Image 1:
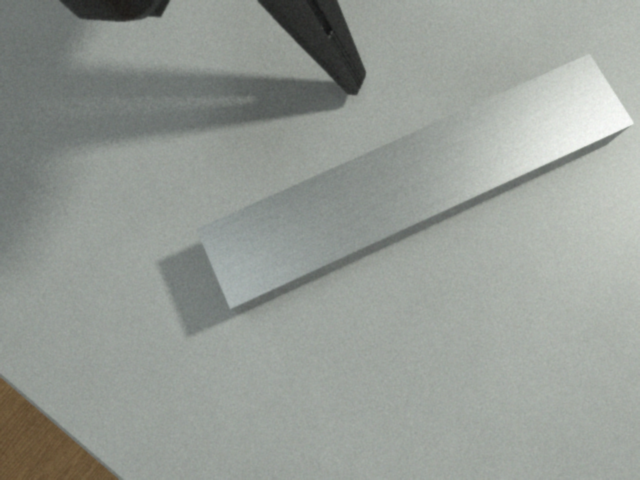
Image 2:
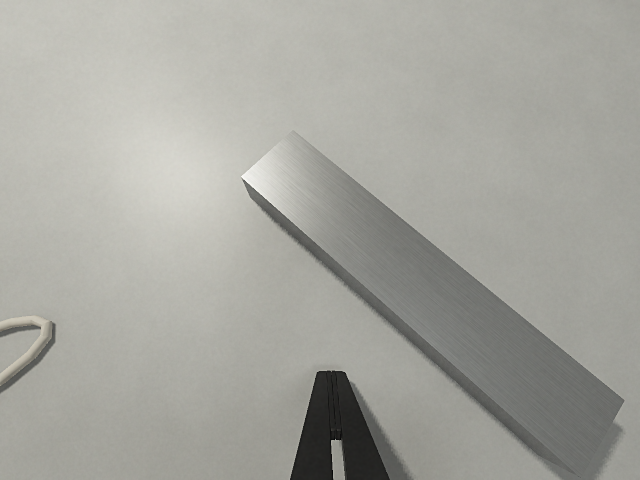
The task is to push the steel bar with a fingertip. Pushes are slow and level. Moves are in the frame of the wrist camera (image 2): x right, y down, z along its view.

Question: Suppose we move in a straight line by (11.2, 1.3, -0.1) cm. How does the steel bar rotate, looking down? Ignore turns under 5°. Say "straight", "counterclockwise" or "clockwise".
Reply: counterclockwise

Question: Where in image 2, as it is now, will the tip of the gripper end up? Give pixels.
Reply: (554, 400)

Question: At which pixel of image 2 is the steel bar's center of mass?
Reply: (408, 283)
